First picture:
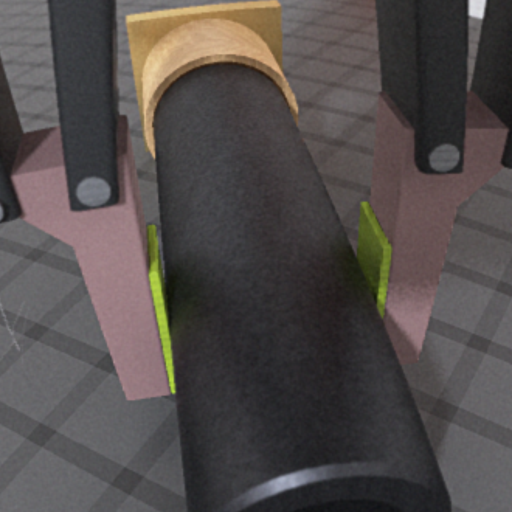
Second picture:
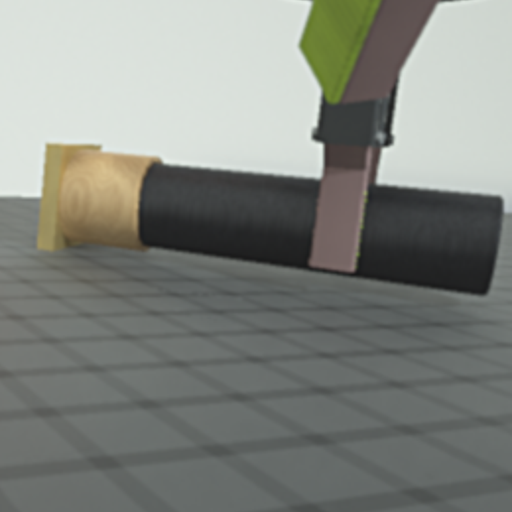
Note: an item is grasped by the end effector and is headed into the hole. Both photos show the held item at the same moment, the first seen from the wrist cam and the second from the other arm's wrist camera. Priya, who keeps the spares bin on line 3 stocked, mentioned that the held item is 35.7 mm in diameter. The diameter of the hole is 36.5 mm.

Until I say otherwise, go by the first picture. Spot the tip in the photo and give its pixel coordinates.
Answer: (221, 125)
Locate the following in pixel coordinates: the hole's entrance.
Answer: (222, 124)
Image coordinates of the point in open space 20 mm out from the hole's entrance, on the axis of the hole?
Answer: (231, 158)
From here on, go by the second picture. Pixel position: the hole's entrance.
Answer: (151, 204)
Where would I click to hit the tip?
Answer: (151, 205)
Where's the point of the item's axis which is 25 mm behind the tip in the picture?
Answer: (211, 212)
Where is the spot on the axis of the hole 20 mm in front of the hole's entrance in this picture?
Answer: (198, 210)
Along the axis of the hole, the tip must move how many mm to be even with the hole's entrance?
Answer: 0.2 mm
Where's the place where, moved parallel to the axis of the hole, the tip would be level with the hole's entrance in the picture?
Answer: (151, 205)
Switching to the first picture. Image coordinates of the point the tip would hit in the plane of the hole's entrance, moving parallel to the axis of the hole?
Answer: (221, 125)
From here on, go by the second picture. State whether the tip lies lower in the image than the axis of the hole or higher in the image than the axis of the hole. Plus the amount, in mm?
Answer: 0.3 mm lower
